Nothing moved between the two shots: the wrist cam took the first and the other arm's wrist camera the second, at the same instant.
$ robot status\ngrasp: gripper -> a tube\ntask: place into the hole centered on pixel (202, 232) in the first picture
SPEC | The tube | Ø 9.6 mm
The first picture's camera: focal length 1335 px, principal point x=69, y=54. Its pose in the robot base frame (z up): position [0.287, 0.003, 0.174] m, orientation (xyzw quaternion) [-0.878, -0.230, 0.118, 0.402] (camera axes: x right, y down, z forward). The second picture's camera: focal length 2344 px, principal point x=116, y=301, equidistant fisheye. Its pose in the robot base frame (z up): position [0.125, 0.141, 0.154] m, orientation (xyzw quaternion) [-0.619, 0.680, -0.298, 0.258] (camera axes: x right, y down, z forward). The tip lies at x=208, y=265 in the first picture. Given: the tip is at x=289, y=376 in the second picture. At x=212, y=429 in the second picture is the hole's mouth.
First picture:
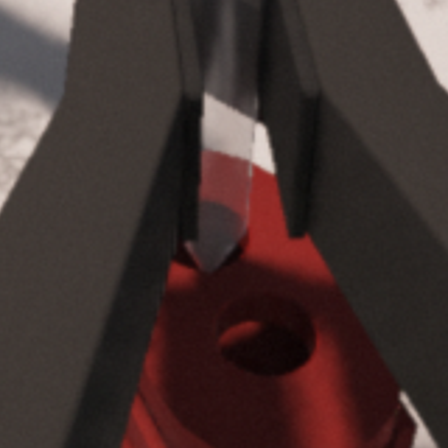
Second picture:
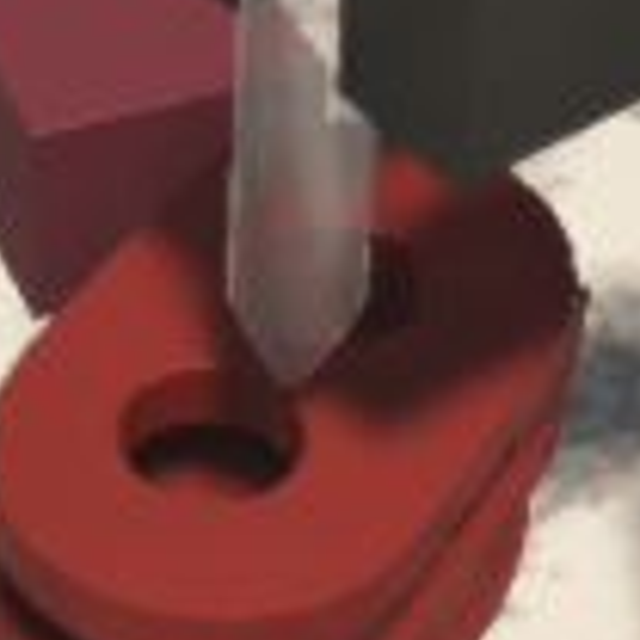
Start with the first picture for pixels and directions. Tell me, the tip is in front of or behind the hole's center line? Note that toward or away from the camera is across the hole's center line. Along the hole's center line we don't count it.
In front

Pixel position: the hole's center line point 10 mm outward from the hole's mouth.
x=205, y=182

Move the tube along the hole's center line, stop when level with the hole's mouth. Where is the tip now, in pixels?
x=207, y=271

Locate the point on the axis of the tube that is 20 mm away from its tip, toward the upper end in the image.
x=214, y=158

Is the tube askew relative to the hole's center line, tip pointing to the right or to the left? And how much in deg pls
Right, 0.3°

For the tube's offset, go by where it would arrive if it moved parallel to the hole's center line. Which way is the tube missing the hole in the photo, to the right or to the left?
It's missing it to the right.

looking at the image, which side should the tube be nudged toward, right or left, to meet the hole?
left

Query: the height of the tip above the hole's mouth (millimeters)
1.2 mm

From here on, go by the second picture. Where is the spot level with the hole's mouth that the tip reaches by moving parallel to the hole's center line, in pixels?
x=288, y=387

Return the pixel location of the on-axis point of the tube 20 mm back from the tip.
x=304, y=167

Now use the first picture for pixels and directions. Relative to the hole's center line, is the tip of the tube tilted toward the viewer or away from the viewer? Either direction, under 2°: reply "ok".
ok

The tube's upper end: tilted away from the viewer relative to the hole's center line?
Yes

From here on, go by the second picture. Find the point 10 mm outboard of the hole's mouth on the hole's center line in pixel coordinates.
x=218, y=328

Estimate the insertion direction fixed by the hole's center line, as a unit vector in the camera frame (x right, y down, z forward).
[-0.02, 0.72, 0.69]

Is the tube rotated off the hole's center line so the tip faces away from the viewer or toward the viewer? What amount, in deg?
Away, 1.1°

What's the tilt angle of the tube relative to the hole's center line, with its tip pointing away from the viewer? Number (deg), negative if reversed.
1.1
